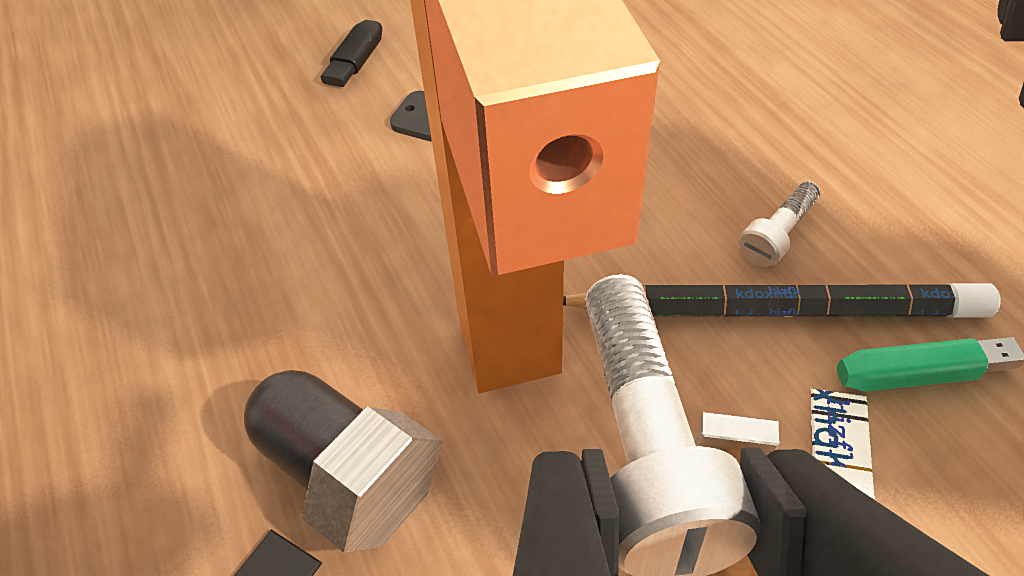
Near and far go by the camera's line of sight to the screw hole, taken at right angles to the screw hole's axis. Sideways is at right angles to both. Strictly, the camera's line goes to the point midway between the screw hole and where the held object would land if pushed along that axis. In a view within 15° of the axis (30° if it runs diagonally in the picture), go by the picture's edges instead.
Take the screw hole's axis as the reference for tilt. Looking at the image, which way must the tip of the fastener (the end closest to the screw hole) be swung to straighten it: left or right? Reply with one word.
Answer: left
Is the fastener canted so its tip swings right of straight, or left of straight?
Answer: Right
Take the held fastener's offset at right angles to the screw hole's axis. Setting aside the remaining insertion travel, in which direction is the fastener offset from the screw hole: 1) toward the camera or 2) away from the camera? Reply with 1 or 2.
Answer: 2
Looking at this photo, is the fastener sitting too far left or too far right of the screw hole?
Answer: It's sitting too far left.
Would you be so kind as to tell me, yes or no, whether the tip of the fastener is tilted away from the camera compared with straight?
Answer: Yes
